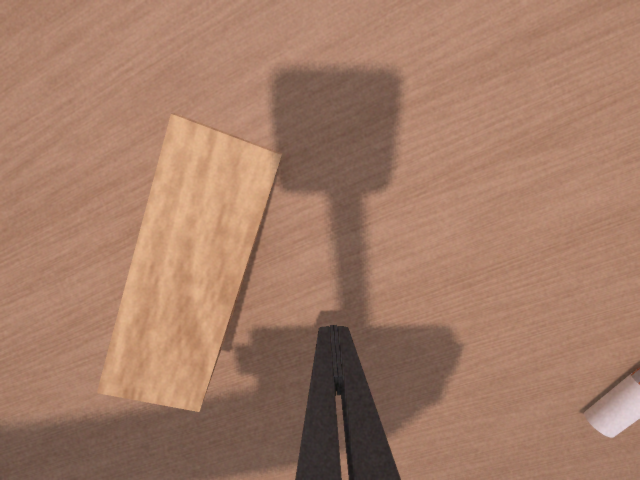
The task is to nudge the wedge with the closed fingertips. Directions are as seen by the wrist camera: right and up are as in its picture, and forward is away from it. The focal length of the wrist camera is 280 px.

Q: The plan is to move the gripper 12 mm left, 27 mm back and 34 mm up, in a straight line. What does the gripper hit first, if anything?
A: Nothing

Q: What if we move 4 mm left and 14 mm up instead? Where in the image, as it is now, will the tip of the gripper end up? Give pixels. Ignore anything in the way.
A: [324, 304]

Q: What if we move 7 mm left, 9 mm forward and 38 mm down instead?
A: [317, 404]

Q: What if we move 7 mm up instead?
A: [332, 318]

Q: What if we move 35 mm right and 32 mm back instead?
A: [436, 364]
